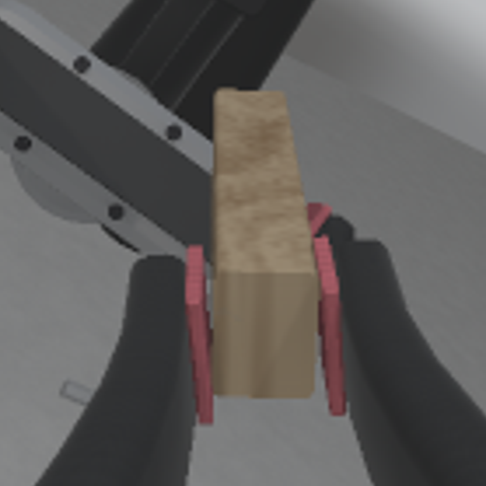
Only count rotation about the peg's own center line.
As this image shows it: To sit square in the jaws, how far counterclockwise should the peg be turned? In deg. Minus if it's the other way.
+6

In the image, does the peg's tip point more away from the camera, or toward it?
Away

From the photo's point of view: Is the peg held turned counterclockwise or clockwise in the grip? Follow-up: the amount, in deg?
Clockwise, 6°

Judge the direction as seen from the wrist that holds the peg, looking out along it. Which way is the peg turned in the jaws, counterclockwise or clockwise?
Clockwise
